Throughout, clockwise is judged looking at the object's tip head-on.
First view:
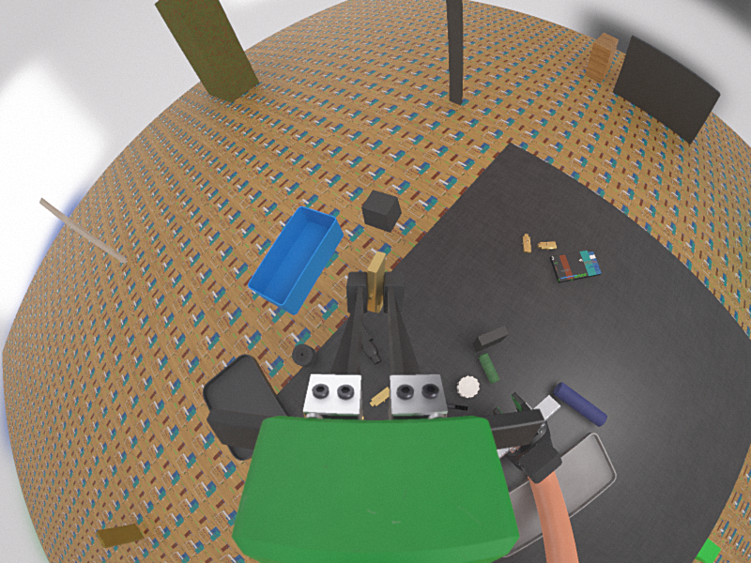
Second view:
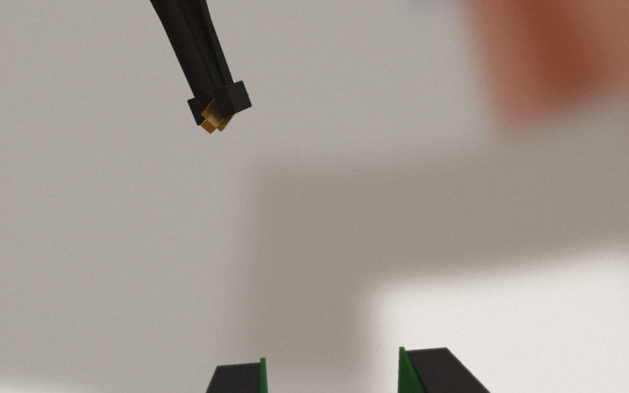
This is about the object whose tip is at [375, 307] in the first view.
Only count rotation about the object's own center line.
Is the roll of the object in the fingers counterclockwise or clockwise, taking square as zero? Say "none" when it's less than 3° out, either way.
counterclockwise
